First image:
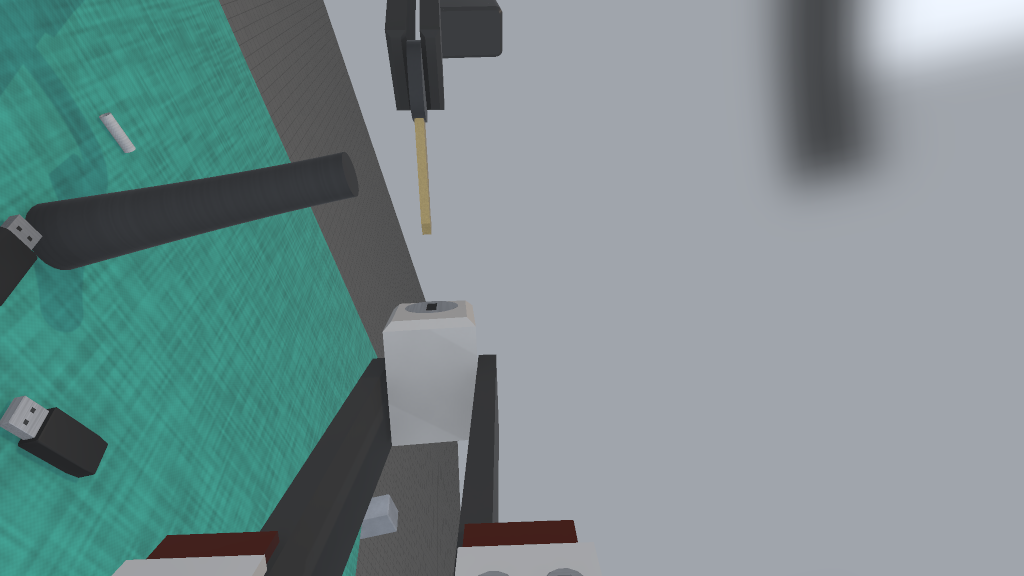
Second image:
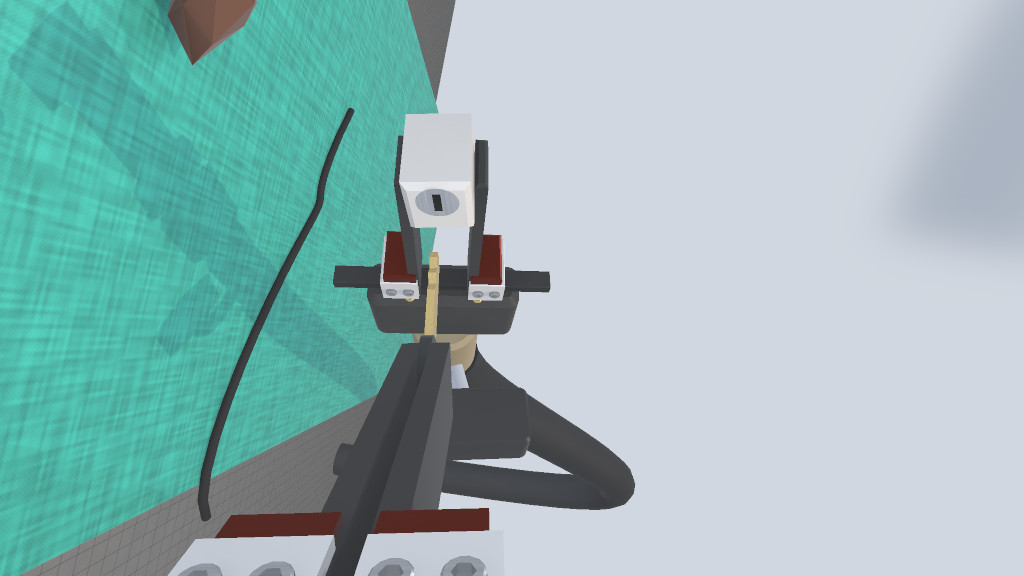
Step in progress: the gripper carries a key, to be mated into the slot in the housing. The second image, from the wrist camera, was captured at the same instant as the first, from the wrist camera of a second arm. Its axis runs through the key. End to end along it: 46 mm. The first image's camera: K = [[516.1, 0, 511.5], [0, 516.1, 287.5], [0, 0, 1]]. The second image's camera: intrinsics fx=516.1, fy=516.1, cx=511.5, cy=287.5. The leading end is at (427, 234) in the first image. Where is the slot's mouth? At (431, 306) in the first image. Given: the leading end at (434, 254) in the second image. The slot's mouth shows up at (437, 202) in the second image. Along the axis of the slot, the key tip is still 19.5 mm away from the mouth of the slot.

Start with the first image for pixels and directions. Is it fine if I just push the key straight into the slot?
Yes. It's lined up and straight, so guide it straight in.
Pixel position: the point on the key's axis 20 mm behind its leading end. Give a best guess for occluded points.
(422, 155)
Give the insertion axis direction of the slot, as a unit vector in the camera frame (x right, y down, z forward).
[0.03, 0.98, 0.19]
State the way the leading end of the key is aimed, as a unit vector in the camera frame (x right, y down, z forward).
[0.03, 0.98, 0.19]
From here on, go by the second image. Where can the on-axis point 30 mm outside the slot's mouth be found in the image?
(433, 284)
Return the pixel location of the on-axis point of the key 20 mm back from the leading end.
(431, 313)
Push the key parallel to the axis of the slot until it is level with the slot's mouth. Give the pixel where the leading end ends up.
(437, 202)
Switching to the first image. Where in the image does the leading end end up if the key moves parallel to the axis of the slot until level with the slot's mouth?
(431, 306)
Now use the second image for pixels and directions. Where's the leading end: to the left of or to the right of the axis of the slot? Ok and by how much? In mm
0 mm
